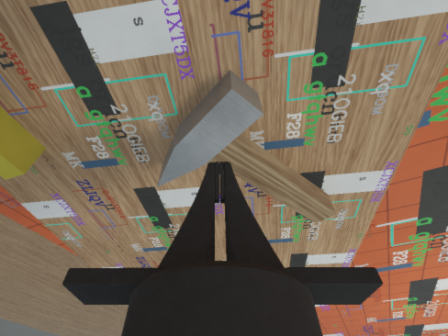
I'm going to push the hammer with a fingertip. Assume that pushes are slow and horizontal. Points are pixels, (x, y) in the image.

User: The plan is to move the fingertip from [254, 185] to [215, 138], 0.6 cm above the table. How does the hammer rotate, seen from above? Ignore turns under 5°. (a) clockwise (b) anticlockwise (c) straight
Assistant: b
